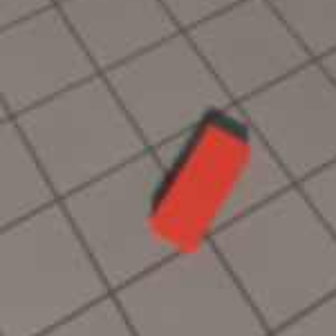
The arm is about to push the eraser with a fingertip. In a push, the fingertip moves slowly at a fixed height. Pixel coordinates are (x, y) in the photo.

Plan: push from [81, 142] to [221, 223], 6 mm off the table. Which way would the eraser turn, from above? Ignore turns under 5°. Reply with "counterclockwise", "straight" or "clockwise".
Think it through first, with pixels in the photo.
In the photo, it goes mostly right.
The center of mass is at [201, 188].
The push's line passes below the center of mass.
Pushing right, below the center of mass, turns it counterclockwise.
Answer: counterclockwise
